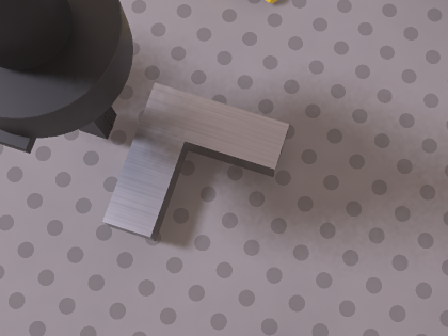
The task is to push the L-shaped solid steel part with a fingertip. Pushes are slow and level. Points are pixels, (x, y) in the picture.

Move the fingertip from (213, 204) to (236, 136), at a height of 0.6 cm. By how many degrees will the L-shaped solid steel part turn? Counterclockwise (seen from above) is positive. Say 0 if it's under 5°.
20
